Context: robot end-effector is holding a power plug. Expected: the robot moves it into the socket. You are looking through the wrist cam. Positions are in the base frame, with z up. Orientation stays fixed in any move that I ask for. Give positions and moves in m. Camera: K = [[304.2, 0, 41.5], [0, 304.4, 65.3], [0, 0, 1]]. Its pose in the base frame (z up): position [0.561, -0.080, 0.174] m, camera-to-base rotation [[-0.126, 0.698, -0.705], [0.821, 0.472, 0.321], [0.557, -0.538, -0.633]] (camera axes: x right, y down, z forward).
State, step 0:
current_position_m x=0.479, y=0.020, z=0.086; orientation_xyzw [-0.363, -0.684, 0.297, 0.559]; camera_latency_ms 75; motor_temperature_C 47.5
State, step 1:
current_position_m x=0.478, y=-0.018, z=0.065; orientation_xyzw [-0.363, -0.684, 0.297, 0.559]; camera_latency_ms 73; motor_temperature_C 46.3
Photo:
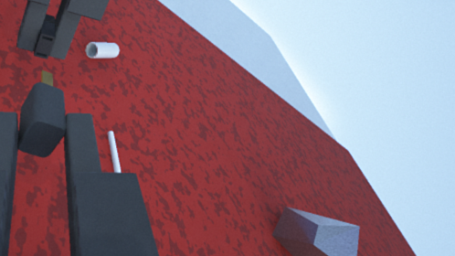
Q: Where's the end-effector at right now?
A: x=0.478, y=-0.018, z=0.065
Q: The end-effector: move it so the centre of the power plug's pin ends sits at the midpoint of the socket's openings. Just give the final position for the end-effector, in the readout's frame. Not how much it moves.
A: x=0.448, y=-0.020, z=0.063
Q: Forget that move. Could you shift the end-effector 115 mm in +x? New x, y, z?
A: x=0.593, y=-0.018, z=0.065
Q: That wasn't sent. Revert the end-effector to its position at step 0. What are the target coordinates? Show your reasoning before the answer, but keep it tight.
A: Now at x=0.478, y=-0.018, z=0.065
Move by x=0.001, y=0.038, z=0.021
x: 0.478 + 0.001 = 0.479
y: -0.018 + 0.038 = 0.020
z: 0.065 + 0.021 = 0.086
Answer: x=0.479, y=0.020, z=0.086
